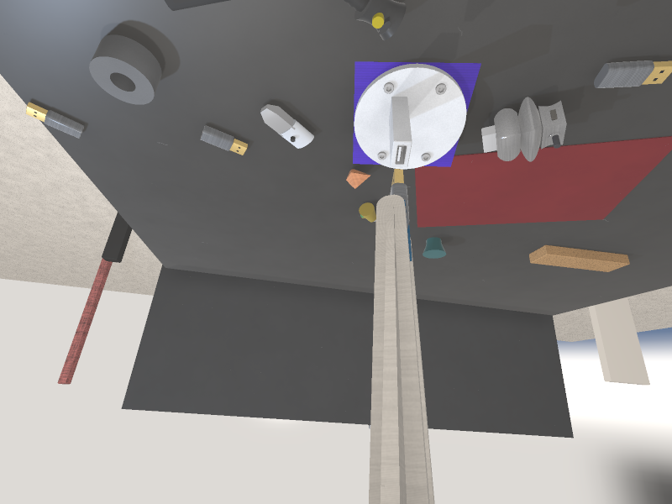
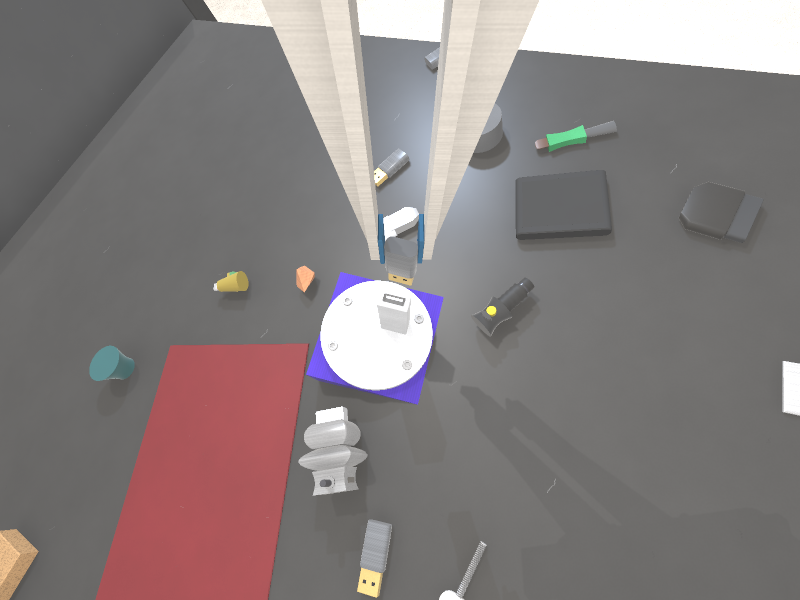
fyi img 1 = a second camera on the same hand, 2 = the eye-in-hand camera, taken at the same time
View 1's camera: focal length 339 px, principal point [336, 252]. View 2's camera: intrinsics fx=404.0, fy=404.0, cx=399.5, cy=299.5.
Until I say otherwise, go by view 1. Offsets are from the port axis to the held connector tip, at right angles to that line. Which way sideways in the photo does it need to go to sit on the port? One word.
right

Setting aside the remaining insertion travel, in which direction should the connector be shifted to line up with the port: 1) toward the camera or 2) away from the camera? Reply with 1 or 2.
2

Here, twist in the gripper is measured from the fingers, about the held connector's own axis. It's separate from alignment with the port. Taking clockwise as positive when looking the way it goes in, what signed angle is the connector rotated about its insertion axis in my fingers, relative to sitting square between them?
16°
